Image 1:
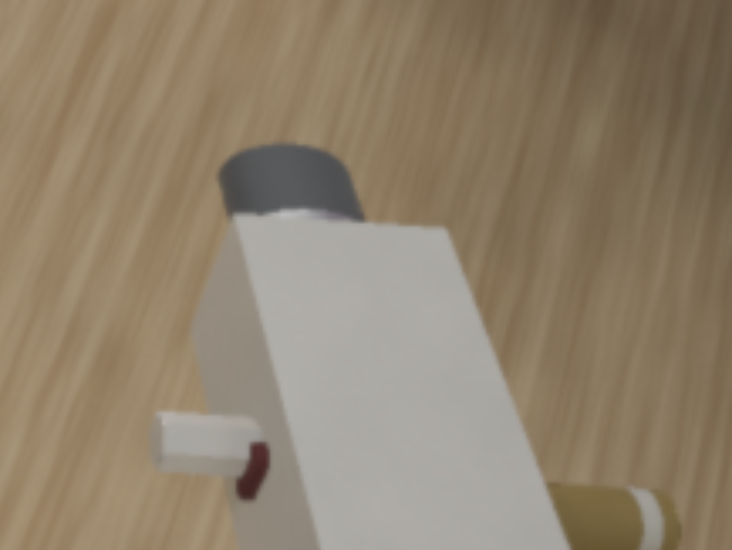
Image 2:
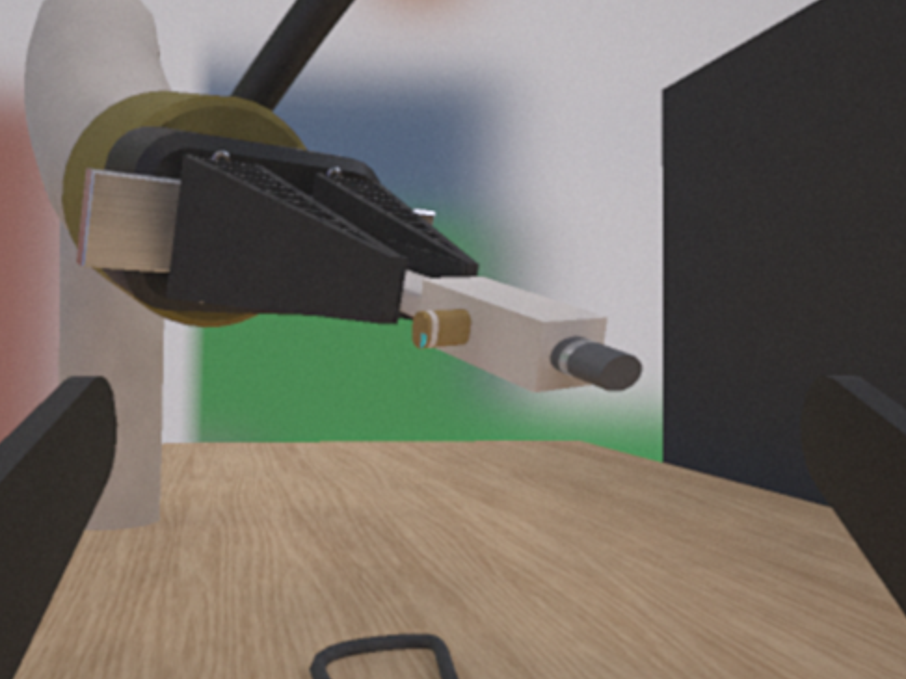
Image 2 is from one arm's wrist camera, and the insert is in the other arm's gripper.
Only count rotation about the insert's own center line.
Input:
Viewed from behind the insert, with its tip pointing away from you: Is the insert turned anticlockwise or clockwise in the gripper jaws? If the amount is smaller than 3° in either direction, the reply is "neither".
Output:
clockwise
